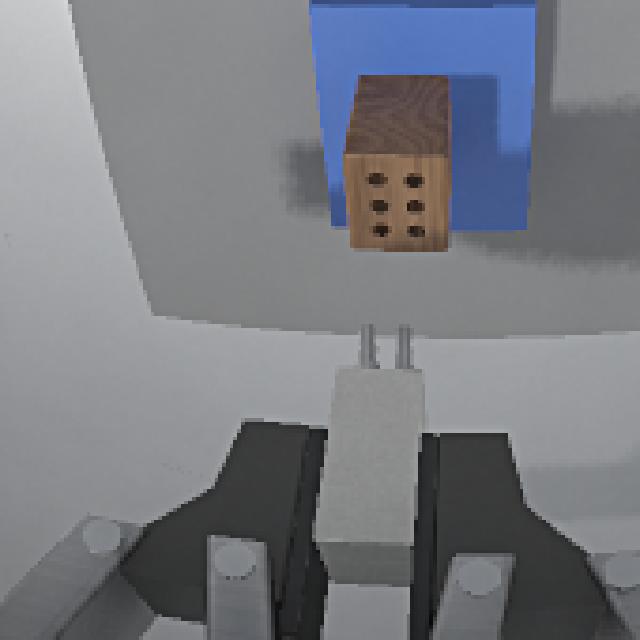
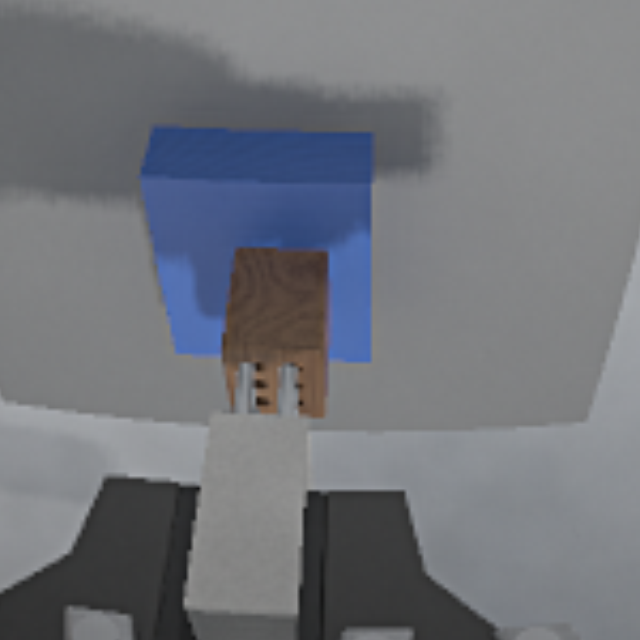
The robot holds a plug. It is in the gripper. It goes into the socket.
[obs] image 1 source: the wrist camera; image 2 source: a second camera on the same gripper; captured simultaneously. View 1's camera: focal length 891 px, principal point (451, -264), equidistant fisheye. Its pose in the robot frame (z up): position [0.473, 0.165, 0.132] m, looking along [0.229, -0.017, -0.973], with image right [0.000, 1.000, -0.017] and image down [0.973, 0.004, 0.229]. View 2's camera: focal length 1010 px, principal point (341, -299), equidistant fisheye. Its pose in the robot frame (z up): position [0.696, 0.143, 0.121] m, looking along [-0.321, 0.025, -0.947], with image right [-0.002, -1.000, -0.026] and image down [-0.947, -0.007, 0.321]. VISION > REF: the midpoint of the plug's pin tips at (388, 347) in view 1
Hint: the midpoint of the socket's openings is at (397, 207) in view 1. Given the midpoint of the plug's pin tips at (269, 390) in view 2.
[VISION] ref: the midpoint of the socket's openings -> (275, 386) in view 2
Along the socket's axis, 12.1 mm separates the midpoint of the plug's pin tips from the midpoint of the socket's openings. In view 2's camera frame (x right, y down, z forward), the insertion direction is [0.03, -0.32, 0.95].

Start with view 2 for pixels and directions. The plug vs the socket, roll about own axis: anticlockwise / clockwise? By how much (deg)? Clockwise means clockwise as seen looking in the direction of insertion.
0°
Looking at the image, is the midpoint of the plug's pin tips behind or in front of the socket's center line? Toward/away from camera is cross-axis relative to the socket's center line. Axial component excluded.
In front
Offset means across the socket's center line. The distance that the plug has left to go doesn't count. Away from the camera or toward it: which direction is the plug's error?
Toward the camera.
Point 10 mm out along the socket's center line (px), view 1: (392, 257)
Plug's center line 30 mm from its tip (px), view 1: (372, 528)
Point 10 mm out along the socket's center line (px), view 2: (270, 442)
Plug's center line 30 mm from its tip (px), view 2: (250, 596)
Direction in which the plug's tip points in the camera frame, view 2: [0.02, -0.28, 0.96]
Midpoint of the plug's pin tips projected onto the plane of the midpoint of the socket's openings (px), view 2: (276, 318)
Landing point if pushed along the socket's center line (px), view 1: (394, 288)
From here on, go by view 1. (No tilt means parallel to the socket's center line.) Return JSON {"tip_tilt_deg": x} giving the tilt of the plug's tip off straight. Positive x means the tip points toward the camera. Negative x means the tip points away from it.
{"tip_tilt_deg": 3}
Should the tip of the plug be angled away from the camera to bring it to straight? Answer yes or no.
yes
